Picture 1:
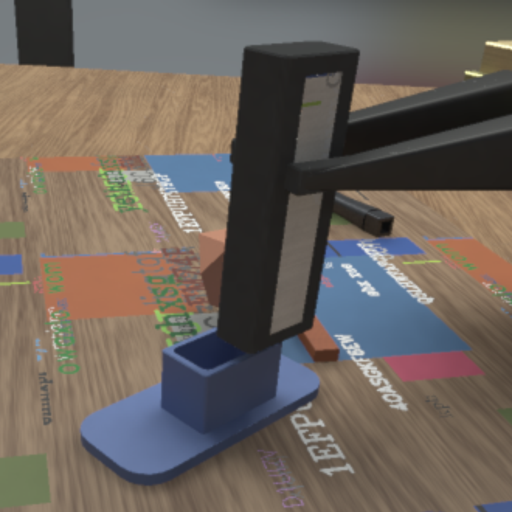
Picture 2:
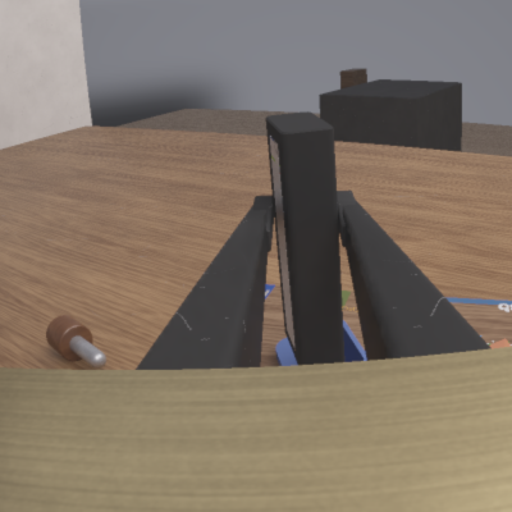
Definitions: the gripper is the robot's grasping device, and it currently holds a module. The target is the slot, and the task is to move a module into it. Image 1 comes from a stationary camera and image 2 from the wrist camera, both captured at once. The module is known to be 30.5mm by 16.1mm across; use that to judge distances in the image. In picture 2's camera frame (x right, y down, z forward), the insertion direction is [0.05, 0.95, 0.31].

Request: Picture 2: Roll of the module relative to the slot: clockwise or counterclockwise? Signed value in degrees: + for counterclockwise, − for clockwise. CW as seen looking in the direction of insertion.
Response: -1
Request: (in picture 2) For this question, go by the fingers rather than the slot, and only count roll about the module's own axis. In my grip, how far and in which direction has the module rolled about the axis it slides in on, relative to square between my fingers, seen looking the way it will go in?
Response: 12° counterclockwise
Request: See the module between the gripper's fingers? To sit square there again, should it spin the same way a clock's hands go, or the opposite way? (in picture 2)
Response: It should spin the same way as a clock's hands, by 12°.
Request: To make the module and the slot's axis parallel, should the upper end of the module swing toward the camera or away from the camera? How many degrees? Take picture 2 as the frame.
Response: away, 1 deg
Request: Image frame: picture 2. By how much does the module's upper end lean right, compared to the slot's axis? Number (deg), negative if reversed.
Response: -1
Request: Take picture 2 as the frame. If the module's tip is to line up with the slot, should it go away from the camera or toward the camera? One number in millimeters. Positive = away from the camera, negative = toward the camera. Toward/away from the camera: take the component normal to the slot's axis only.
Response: +11
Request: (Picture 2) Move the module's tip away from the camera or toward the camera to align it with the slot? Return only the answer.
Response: away
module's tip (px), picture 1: x=265, y=331
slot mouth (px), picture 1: x=223, y=345
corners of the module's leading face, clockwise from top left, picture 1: x=215, y=335, x=278, y=310, x=313, y=328, x=249, y=355
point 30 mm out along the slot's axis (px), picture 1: x=230, y=257
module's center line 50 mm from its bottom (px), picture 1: x=286, y=175
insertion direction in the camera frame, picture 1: [-0.04, 0.85, 0.52]
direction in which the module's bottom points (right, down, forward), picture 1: [-0.06, 0.85, 0.52]
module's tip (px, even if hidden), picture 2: x=313, y=347
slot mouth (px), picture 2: x=332, y=344
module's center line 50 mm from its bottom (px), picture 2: x=304, y=220
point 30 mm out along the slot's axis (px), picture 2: x=329, y=275
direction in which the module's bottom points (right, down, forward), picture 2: [0.06, 0.94, 0.33]
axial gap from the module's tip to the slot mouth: 6 mm
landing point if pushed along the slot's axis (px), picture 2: x=314, y=360
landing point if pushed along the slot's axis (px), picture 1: x=263, y=348
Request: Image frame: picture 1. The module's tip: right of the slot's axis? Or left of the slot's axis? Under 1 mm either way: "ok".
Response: right
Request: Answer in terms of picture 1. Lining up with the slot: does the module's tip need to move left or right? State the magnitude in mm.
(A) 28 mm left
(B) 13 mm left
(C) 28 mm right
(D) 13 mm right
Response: B
